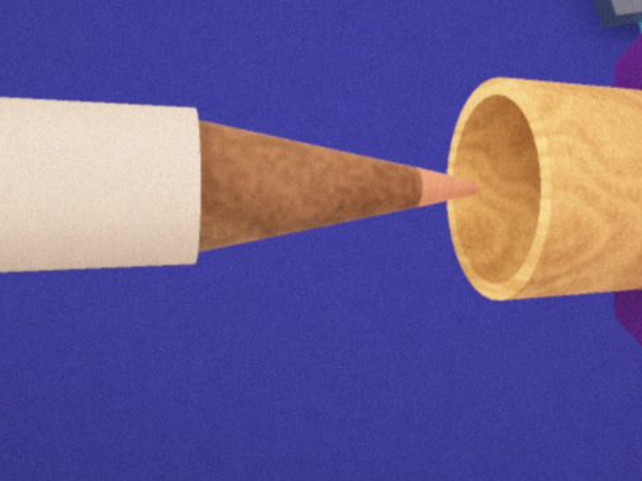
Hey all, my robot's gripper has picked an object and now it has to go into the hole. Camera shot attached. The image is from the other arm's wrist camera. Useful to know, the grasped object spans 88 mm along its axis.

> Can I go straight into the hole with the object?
Yes. It's lined up and straight, so guide it straight in.
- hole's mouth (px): [491, 189]
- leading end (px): [475, 187]
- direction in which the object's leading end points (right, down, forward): [0.89, 0.00, 0.46]
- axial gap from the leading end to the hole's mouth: 2.3 mm
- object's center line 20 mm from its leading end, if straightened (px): [316, 186]
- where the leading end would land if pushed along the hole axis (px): [492, 187]
